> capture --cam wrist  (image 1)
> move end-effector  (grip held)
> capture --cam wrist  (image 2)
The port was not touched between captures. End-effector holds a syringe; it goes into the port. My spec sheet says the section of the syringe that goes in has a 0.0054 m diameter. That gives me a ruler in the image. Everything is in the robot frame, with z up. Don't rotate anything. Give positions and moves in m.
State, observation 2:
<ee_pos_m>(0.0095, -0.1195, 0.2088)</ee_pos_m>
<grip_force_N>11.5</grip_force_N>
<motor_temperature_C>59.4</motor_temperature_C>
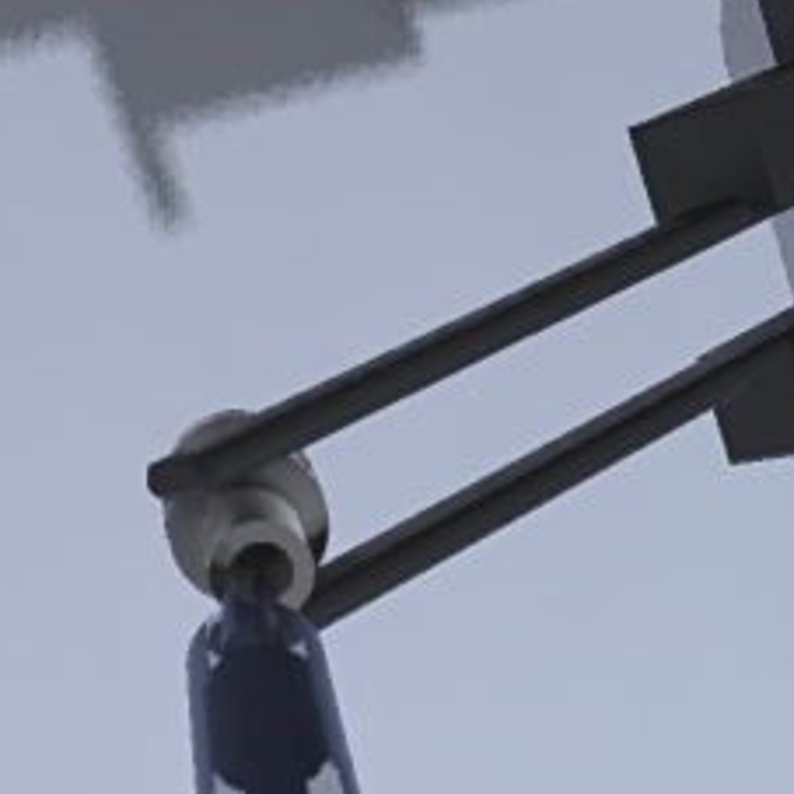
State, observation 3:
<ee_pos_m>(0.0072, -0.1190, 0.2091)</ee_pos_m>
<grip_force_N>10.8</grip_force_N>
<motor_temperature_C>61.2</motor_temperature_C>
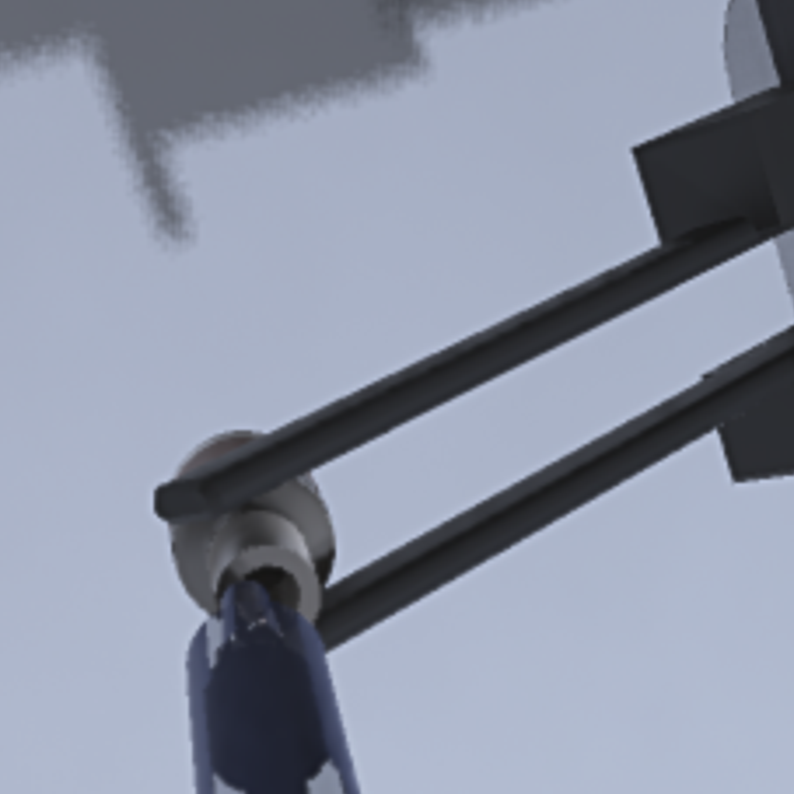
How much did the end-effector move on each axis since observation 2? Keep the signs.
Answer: (-0.0023, 0.0005, 0.0003)
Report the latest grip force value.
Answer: 10.8 N
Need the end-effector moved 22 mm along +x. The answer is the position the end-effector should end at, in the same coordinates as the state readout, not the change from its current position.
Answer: (0.0292, -0.1190, 0.2091)
